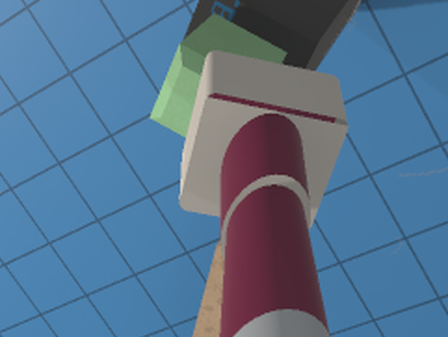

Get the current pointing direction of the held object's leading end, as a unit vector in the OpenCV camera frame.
[-0.01, -0.64, 0.77]
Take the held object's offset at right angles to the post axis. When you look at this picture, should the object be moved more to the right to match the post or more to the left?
left
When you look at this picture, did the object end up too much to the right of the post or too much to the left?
right
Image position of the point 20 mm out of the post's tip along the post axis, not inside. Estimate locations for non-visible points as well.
(149, 162)
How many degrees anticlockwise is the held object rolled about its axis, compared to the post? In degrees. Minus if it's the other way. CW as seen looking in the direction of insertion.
9
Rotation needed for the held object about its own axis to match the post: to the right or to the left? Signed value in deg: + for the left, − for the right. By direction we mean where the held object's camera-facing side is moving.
-9
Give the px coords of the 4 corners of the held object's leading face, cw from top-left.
(208, 47), (341, 75), (303, 184), (180, 161)
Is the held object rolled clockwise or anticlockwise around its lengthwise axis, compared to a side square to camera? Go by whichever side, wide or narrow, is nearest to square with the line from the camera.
clockwise
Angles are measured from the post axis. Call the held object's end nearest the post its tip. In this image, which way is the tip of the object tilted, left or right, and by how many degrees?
Left, 17 degrees
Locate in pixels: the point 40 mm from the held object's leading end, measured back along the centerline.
(271, 321)
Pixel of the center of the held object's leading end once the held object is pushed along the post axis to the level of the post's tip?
(269, 104)
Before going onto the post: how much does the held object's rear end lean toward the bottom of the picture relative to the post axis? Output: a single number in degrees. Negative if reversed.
9
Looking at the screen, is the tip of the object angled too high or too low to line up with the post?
Too high
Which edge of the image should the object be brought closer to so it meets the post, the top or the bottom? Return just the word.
bottom
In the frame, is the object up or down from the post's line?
It's up from the line in the frame.
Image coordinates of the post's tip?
(199, 107)
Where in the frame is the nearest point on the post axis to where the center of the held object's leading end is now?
(185, 122)
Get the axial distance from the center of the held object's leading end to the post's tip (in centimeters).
0.60 cm
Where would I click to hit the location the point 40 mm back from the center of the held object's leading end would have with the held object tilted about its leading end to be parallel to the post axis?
(153, 264)
